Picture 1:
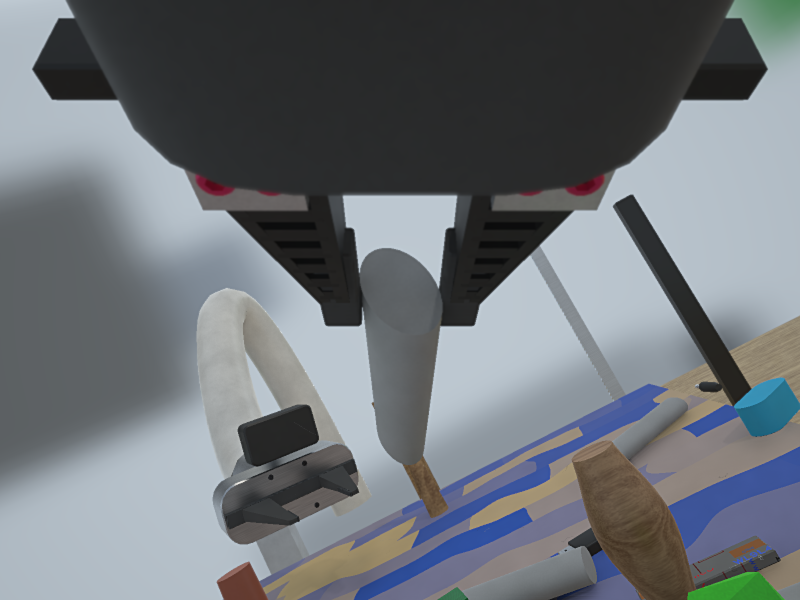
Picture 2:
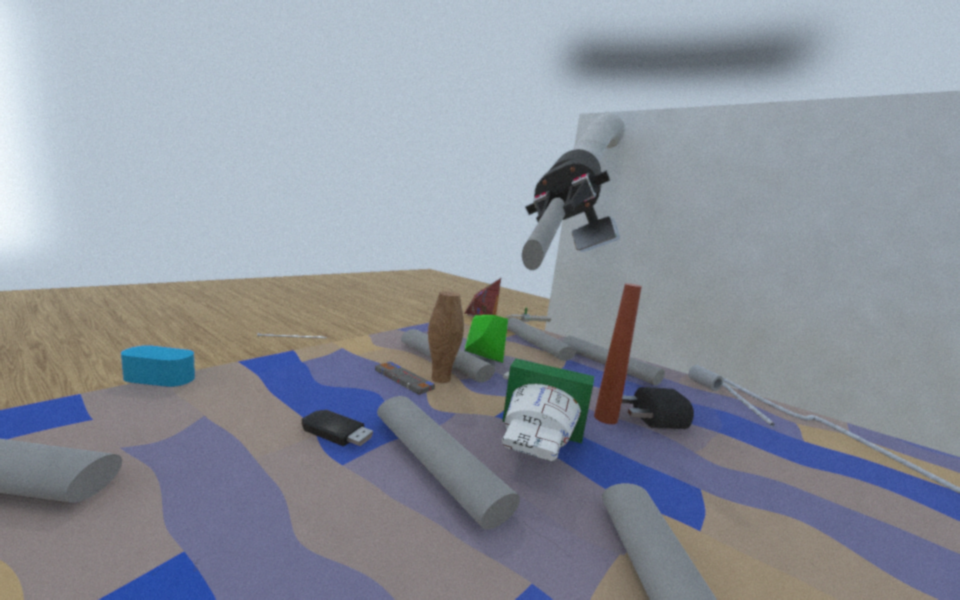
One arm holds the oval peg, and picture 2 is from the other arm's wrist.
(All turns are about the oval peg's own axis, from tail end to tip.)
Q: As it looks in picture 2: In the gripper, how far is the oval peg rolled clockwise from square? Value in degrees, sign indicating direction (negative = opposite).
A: 29.6

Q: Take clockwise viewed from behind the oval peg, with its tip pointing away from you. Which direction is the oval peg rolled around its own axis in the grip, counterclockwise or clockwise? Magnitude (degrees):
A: Counterclockwise, 29.6°

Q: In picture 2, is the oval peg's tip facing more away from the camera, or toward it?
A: Toward

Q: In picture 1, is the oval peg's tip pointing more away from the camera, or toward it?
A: Away
